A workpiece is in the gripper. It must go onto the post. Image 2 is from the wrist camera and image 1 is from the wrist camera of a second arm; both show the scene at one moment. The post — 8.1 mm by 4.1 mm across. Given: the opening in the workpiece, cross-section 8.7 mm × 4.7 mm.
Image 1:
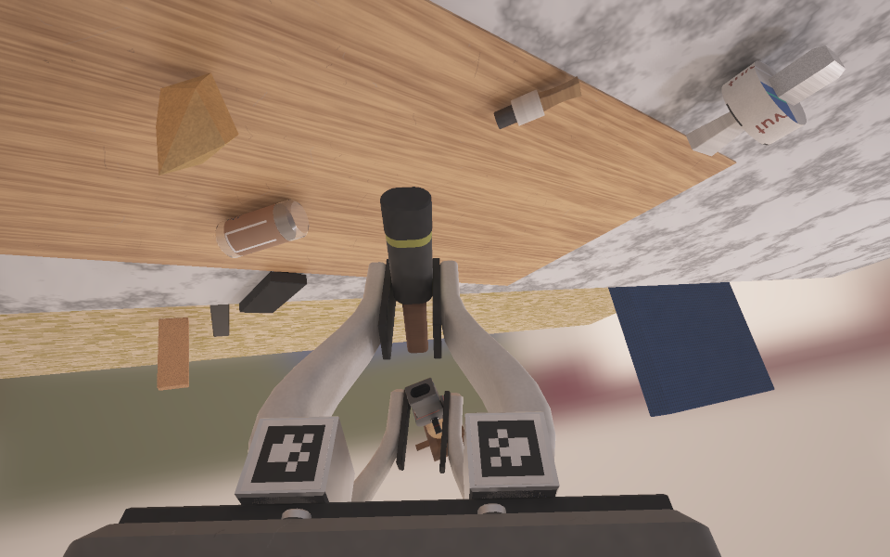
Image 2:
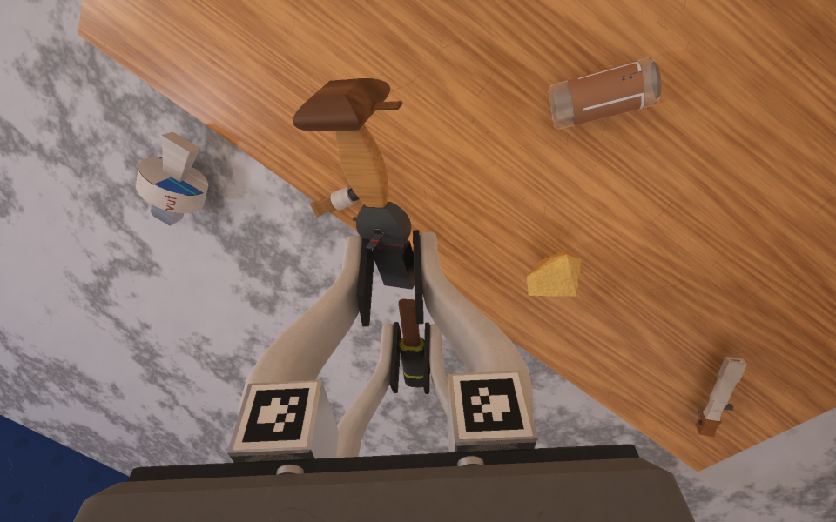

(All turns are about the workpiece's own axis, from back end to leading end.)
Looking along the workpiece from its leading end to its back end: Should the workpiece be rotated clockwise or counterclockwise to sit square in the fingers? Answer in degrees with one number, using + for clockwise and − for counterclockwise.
23

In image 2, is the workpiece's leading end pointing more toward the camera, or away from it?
Away

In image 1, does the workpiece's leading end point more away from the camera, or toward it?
Toward

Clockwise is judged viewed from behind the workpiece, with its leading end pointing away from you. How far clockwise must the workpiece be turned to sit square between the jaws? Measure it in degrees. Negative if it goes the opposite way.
-23
